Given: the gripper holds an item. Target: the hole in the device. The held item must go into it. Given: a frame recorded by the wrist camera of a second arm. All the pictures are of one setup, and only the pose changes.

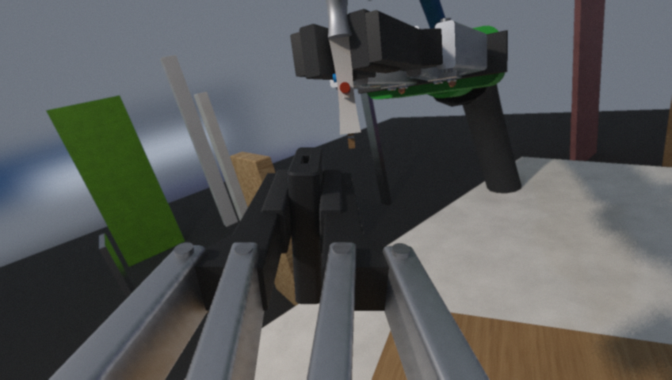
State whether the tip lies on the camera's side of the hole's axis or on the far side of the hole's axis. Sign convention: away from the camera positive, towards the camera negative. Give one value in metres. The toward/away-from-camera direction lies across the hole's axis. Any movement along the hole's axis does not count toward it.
0.0076
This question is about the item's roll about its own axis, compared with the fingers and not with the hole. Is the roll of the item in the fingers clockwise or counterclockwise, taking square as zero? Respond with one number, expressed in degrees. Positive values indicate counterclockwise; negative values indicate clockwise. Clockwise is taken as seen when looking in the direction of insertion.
26.3
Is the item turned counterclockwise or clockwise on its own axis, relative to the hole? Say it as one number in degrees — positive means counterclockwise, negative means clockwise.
-2.6
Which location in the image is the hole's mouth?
(305, 158)
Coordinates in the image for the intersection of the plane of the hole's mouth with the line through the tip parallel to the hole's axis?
(352, 152)
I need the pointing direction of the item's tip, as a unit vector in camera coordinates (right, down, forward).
[0.12, 0.96, 0.24]
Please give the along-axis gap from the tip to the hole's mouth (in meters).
0.0023 m

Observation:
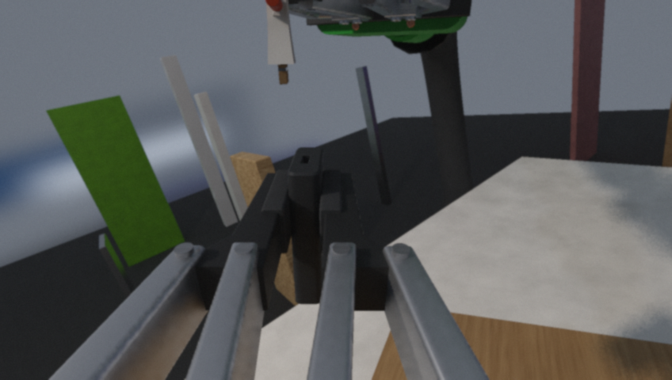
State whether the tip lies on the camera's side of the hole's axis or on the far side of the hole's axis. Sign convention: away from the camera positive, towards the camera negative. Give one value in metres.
-0.0047
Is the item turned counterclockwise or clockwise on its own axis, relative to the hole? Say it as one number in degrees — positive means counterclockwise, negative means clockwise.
4.4
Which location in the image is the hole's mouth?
(305, 158)
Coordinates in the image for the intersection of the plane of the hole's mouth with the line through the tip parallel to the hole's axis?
(289, 163)
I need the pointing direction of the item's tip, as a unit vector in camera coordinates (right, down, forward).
[0.02, 0.92, 0.40]
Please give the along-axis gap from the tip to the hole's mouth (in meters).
0.0273 m

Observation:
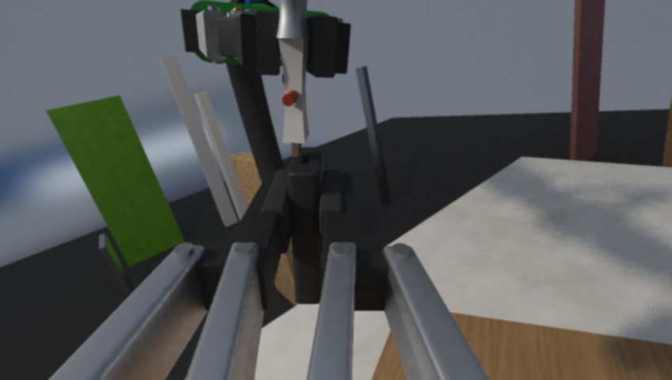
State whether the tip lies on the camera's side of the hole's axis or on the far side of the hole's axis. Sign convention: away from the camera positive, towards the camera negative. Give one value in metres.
0.0012
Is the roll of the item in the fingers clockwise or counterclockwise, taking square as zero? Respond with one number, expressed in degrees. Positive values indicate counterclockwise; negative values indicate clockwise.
-16.9
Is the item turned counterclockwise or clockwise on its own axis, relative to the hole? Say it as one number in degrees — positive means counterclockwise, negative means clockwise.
-1.4
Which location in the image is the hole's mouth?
(305, 158)
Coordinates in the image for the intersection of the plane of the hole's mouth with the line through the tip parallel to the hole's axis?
(297, 158)
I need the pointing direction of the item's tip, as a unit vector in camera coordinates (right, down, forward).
[-0.03, 0.92, 0.40]
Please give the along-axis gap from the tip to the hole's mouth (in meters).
0.0019 m

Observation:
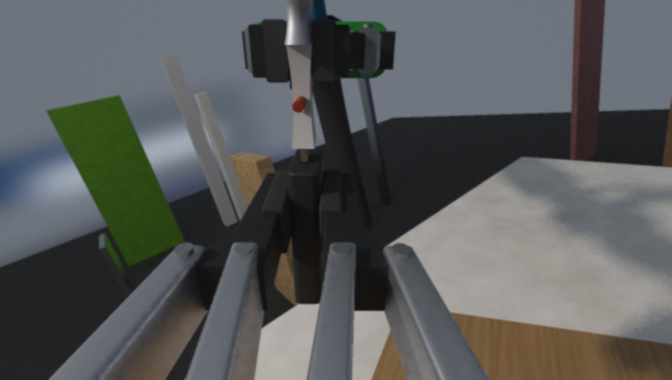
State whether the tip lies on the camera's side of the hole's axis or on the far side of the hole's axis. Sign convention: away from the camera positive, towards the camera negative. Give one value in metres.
0.0000
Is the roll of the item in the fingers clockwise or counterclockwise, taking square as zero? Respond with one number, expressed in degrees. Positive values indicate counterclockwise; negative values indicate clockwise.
0.0
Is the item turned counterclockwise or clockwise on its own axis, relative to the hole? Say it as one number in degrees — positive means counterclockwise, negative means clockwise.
0.0
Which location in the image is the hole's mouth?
(305, 158)
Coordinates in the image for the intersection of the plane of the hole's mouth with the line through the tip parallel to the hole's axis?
(305, 158)
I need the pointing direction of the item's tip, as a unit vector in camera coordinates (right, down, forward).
[0.00, 0.92, 0.40]
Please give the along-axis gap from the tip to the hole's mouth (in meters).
0.0001 m

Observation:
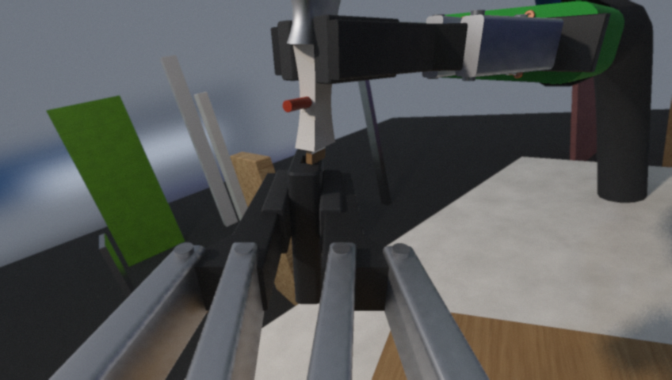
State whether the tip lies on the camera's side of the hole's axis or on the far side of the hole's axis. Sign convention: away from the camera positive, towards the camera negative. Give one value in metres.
-0.0031
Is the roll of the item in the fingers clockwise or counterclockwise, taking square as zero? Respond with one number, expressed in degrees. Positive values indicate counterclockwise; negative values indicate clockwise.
21.1
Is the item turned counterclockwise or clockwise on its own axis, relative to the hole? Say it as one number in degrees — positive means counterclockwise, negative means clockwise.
-27.7
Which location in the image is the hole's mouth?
(305, 158)
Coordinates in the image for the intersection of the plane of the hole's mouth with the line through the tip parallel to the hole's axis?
(315, 161)
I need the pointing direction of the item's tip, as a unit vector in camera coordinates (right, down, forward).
[-0.03, 0.92, 0.40]
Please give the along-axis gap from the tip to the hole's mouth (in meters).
0.0002 m

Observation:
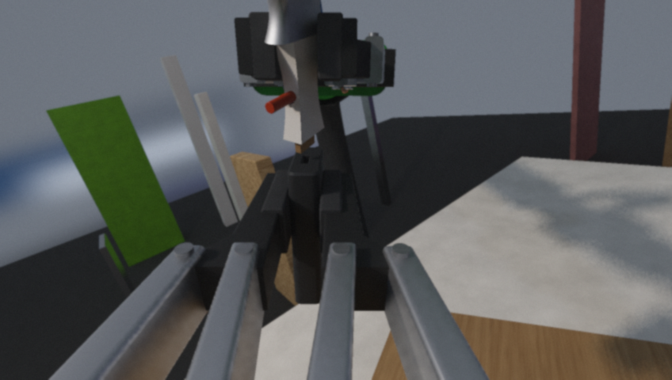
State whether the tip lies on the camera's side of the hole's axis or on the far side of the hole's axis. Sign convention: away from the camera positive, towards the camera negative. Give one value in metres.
0.0017
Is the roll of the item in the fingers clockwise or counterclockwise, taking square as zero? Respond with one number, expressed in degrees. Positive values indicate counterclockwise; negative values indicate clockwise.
-29.6
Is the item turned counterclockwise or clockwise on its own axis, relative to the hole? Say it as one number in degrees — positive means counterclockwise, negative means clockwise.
-29.6
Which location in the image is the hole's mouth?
(305, 158)
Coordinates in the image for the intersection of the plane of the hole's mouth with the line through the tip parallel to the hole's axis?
(305, 157)
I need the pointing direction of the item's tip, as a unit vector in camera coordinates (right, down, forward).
[0.00, 0.80, 0.60]
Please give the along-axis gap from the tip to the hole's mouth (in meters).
0.0039 m

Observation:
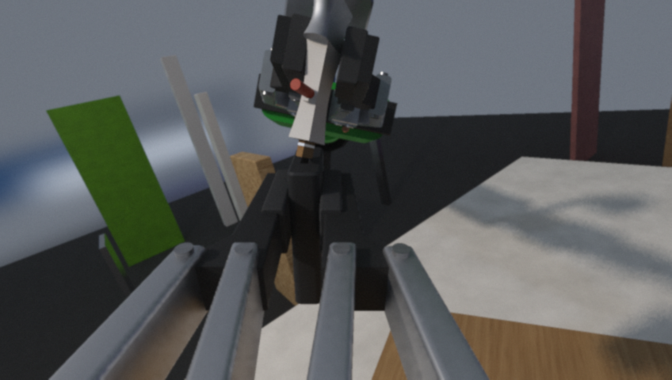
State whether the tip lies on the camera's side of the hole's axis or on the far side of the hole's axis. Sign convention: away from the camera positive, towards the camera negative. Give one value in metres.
-0.0036
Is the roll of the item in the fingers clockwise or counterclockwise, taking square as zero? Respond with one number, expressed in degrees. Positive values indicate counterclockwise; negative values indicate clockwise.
-20.2
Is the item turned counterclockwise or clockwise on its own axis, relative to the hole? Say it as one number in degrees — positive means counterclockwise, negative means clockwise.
-20.2
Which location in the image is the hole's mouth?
(305, 158)
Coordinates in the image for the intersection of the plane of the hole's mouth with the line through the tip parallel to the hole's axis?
(304, 162)
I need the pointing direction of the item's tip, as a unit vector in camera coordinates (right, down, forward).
[-0.20, 0.97, 0.10]
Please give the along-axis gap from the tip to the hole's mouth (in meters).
0.0018 m

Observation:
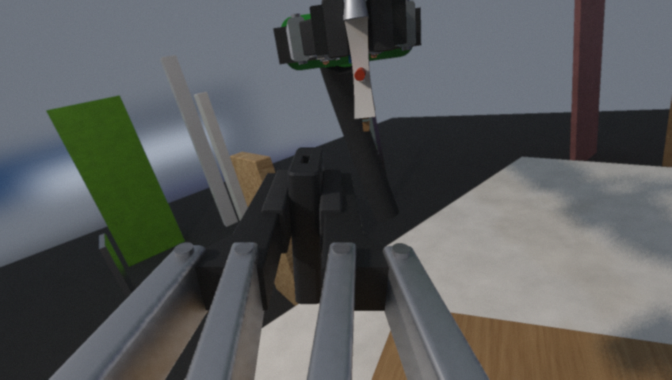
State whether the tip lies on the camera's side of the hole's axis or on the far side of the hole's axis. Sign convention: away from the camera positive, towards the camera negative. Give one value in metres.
0.0122
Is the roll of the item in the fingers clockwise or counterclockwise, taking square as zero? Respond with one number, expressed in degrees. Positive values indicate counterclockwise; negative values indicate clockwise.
-6.5
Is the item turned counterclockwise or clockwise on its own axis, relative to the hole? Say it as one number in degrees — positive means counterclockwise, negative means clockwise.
-6.5
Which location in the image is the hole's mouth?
(305, 158)
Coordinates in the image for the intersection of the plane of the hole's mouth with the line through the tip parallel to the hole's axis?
(365, 149)
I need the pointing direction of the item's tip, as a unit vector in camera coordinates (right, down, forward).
[0.12, 0.91, 0.40]
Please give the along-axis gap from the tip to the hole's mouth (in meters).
0.0086 m
